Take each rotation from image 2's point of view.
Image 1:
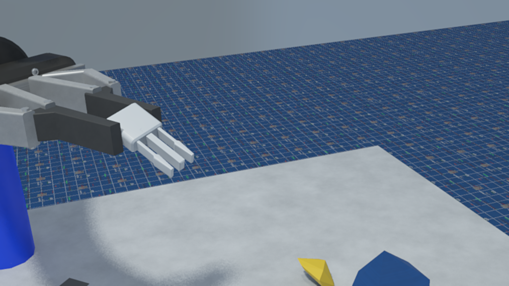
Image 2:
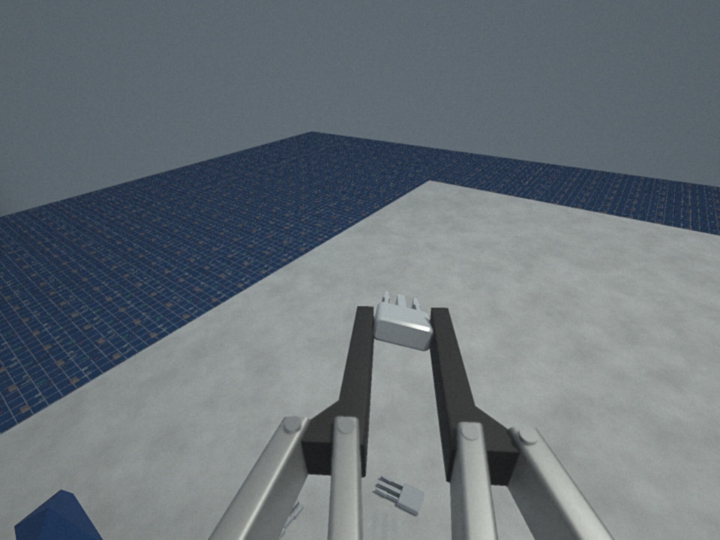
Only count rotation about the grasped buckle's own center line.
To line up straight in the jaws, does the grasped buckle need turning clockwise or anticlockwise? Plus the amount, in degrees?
anticlockwise, 13°
